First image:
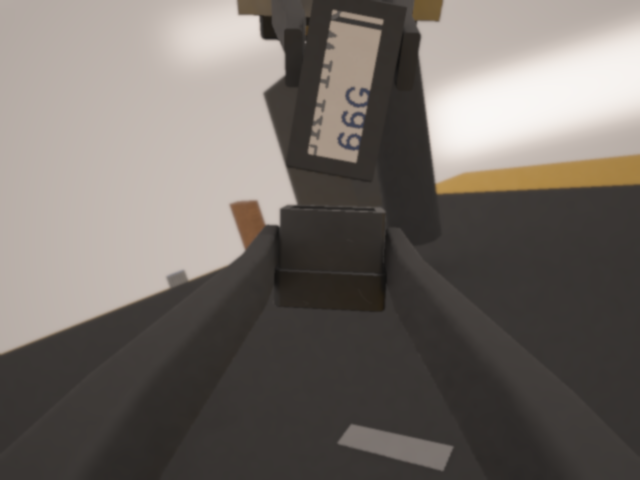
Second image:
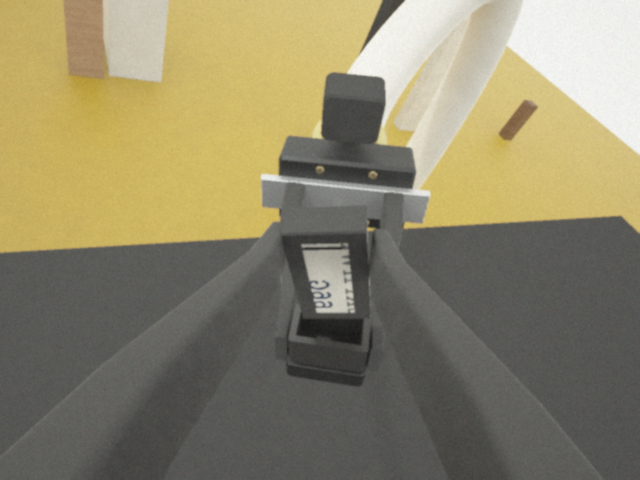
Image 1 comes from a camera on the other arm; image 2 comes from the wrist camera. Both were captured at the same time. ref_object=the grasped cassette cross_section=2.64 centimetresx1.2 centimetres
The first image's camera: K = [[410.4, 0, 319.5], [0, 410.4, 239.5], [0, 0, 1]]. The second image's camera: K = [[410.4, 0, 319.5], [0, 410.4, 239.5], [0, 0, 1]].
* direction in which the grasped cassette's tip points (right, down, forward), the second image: [0.12, 0.66, 0.74]
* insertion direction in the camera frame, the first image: [-0.03, 0.99, 0.16]

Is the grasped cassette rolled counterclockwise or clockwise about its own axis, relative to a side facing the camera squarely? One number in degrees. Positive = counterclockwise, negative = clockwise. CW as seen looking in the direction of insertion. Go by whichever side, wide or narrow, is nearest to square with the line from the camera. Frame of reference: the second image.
-10
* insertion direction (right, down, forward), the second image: [-0.03, 0.67, 0.74]
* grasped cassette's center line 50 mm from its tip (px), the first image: [359, 5]
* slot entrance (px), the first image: [333, 208]

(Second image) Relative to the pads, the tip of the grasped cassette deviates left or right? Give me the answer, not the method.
right
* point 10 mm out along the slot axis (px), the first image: [334, 177]
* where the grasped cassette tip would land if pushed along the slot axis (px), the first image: [327, 208]

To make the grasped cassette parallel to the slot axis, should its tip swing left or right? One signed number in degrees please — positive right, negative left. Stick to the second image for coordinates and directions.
-9

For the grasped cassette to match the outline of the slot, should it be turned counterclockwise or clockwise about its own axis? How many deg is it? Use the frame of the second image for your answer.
clockwise, 4 degrees

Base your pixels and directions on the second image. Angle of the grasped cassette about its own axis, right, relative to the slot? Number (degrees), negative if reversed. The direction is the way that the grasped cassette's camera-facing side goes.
4
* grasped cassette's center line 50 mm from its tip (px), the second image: [323, 219]
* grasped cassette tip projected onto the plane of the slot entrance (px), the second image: [335, 320]
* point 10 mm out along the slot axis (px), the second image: [331, 314]
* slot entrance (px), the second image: [330, 326]

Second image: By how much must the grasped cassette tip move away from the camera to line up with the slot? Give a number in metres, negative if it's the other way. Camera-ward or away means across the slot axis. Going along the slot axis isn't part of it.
-0.0035

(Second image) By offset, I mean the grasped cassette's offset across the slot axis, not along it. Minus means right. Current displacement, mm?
-1.8 mm
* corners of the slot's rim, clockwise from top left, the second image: [301, 309], [364, 318], [361, 345], [295, 335]
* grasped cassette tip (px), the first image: [328, 175]
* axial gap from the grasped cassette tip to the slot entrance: 0.0106 m
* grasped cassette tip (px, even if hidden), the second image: [337, 306]

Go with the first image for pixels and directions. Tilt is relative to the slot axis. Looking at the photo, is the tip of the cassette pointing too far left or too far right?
It's pointing too far left.

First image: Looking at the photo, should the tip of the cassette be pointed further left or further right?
It should be pointed further right.
